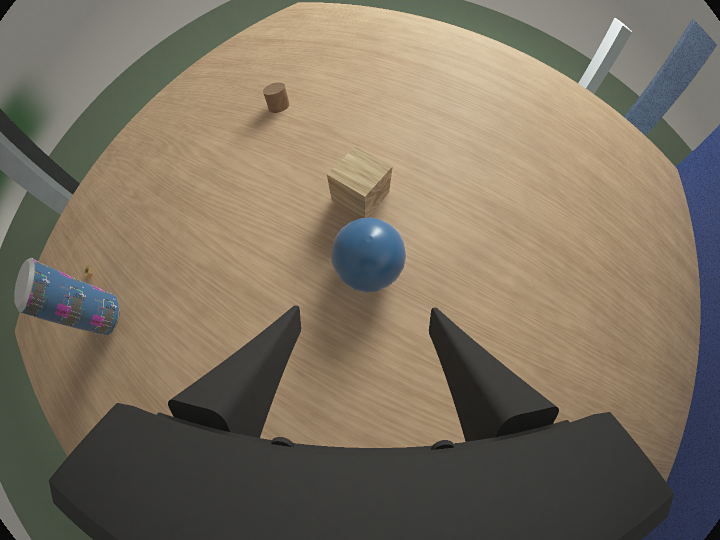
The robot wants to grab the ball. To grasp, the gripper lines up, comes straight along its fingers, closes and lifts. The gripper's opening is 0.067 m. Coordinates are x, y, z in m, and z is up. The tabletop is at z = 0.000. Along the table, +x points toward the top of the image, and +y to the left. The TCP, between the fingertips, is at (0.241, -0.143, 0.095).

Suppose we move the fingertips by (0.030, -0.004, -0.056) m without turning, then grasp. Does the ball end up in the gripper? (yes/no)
no

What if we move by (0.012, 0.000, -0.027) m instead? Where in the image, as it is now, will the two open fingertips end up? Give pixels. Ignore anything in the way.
(311, 306) and (418, 308)

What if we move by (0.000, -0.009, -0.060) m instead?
(330, 330) and (422, 331)

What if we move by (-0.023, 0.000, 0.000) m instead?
(299, 362) and (431, 364)

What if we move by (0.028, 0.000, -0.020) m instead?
(310, 277) and (419, 279)
